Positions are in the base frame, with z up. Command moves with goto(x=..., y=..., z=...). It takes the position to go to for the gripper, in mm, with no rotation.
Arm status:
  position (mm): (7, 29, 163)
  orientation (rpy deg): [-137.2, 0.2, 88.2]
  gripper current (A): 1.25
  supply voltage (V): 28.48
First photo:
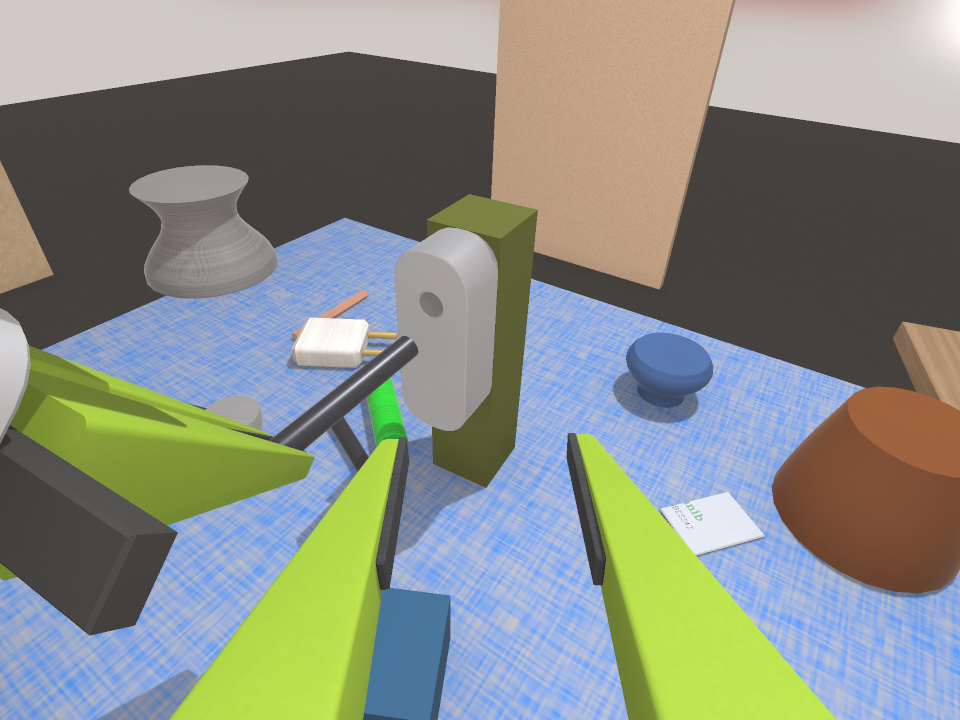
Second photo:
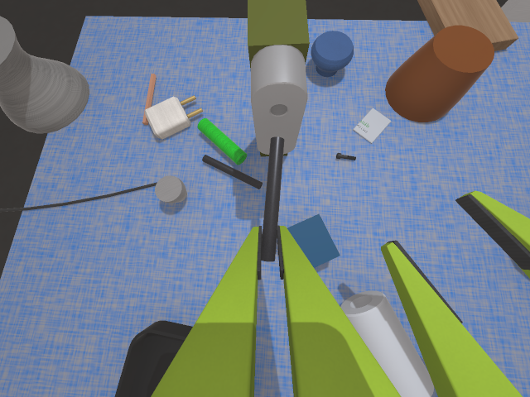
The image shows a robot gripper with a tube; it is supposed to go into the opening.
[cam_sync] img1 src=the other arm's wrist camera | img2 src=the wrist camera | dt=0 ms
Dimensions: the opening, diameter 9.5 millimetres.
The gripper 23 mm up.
goto(x=7, y=29, z=186)
